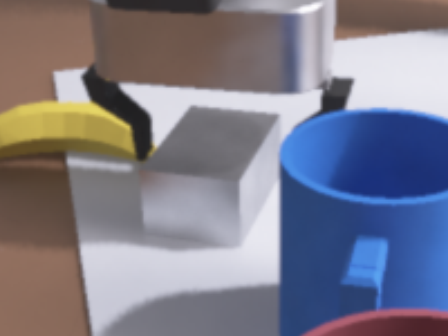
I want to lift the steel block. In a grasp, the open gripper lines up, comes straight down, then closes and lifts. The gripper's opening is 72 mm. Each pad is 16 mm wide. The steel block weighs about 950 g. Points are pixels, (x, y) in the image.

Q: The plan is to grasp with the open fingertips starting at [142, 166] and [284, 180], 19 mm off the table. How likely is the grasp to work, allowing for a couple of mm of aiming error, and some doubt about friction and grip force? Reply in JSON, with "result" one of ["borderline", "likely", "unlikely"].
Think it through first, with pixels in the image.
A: Way in: clear.
The fingers overlap it by 16 mm from their tips.
Width at the pads: 48 mm
Once gripped, the pads press on it head-on.
Weight: about 950 g
Center of mass: [214, 172], 4 mm horizontally from the middle of where it's gripped
The pads can hold that.
Answer: {"result": "likely"}
